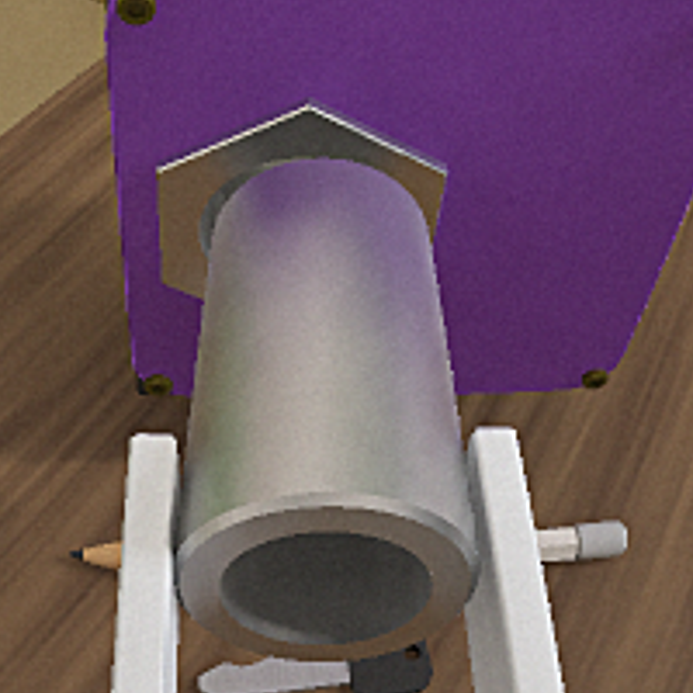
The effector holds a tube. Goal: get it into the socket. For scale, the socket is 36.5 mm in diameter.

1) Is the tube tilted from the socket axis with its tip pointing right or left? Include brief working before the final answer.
Tip at (320, 250)
50 mm back along its center line: (324, 485)
If it were straight, that would be at (340, 518)
The difference has a component of 14.2 px left
At about 7.68 px/mm, that's 14.2 / 7.68 = 1.8 mm
Its rear end leans asin(1.8 / 50) = 2° that way, so its tip points right
Answer: Right
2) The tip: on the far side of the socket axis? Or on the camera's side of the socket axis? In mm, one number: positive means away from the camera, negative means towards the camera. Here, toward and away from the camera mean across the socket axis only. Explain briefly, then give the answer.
Tip at (320, 250), socket at (299, 233)
Gap along the axis ≈ 13.8 mm
Pushed straight in, it lands at (316, 193)
Its miss has a component of 38.4 px towards the camera
Scale that way ≈ 3.98 px/mm
Offset = 38.4 / 3.98 = 9.6 mm
Answer: -9.6
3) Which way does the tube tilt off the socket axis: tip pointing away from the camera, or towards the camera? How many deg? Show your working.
If it were straight, the tube would be seen about 47° from end-on
It's seen about 38° from end-on
Its rear end leans 47 - 38 = 9° towards the camera, so its tip points away from the camera
Answer: Away, 9°
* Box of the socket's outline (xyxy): [199, 158, 398, 297]
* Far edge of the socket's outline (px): (304, 298)
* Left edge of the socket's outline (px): (199, 239)
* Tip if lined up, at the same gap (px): (302, 290)
